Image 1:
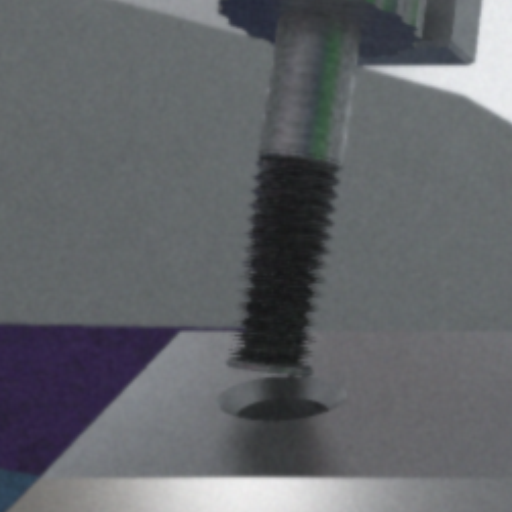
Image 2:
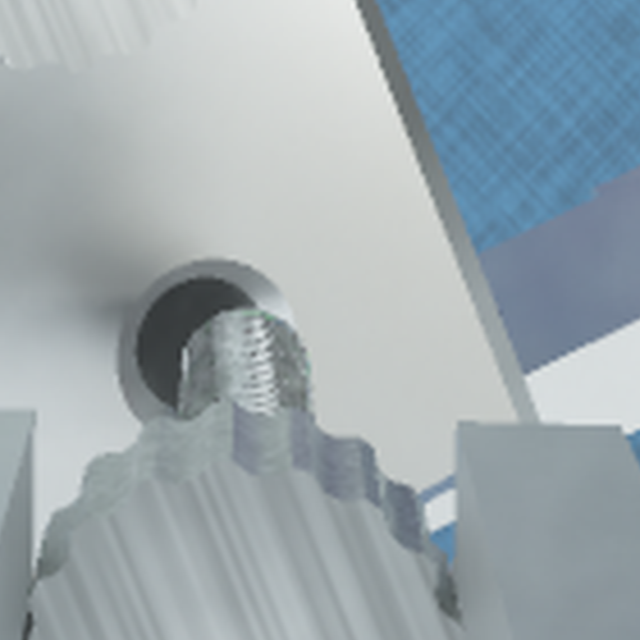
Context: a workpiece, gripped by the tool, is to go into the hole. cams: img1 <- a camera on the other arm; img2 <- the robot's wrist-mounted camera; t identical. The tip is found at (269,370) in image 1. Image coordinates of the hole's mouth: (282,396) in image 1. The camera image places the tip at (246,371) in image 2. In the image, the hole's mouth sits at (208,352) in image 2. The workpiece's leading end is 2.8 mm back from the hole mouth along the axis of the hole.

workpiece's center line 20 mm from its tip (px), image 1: (302,147)
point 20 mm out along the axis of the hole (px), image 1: (279,173)
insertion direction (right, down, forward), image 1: [0.00, 1.00, 0.09]
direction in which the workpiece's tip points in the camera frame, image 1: [-0.12, 0.97, -0.19]
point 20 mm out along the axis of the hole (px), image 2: (315,477)
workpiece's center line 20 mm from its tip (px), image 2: (243,507)
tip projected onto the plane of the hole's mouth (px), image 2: (232,356)
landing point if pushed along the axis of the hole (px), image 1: (269,401)
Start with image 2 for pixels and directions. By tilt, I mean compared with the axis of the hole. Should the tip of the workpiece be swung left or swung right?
It should be swung left.
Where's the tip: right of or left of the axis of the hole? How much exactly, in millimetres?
1.5 mm right
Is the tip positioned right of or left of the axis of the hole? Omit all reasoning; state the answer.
right
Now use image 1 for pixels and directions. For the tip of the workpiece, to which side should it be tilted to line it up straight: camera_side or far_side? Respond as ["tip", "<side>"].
["tip", "far_side"]
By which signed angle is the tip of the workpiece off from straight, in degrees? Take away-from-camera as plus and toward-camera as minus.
-15°
